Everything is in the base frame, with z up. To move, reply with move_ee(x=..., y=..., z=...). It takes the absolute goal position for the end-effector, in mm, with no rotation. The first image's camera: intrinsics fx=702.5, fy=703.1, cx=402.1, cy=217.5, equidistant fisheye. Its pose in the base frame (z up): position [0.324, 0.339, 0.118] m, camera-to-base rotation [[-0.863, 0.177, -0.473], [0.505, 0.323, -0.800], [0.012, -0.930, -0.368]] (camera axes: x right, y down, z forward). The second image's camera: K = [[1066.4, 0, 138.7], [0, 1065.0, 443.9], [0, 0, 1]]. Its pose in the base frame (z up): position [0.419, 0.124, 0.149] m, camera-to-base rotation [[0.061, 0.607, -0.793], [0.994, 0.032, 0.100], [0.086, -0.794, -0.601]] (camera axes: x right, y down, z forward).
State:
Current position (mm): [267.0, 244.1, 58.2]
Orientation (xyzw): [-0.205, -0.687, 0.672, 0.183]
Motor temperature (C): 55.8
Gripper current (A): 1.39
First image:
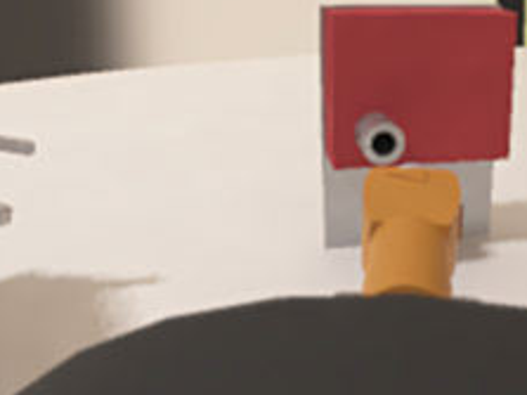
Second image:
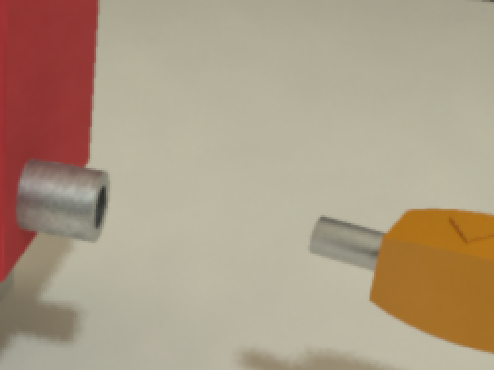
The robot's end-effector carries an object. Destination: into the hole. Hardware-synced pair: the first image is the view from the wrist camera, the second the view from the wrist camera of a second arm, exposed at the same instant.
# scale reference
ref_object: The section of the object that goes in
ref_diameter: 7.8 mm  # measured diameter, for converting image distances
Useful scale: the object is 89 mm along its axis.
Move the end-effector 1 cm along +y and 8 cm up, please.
move_ee(x=267.0, y=254.1, z=138.2)
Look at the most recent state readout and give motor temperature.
55.8 C
